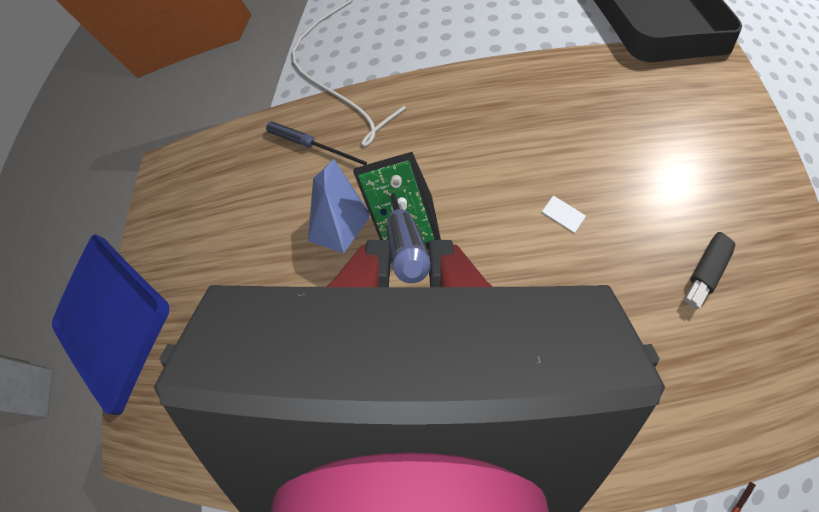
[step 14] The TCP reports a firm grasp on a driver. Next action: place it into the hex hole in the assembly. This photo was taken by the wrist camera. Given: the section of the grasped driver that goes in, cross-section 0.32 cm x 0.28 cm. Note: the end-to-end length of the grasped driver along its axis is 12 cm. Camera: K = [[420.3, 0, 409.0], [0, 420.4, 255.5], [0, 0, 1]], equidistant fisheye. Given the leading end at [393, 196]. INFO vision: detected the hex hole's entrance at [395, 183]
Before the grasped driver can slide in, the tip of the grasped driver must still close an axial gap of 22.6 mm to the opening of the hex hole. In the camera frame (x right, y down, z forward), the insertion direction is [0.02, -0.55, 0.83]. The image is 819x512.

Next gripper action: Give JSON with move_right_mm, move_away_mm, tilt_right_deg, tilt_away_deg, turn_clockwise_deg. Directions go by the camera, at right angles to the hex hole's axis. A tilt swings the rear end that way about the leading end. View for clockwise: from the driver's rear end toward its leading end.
{"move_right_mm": 0.8, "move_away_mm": 1.9, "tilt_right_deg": -4, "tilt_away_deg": 16, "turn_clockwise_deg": -17}
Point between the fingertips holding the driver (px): [409, 251]
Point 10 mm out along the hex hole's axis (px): [395, 190]
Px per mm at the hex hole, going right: 1.7
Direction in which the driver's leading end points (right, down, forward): [-0.08, -0.30, 0.95]
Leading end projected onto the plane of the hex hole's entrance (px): [394, 180]
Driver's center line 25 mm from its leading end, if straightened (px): [390, 217]
